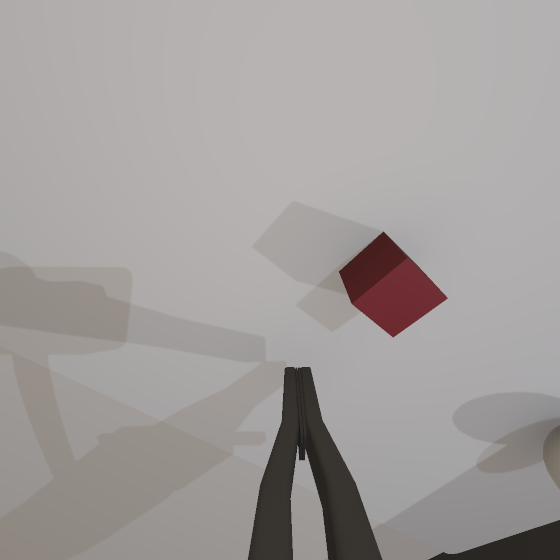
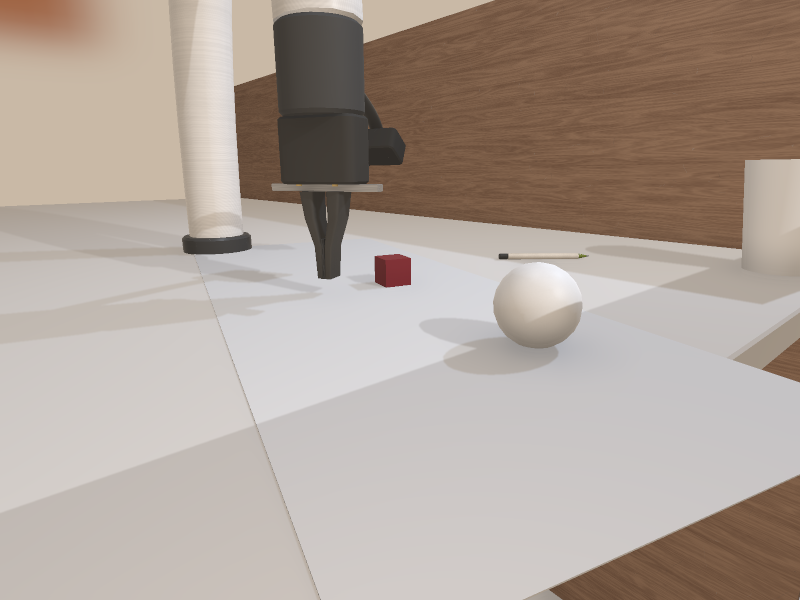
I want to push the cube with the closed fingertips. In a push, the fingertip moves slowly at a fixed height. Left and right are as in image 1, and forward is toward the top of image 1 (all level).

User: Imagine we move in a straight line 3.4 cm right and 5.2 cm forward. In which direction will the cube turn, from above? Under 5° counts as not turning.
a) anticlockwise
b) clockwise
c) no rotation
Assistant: c
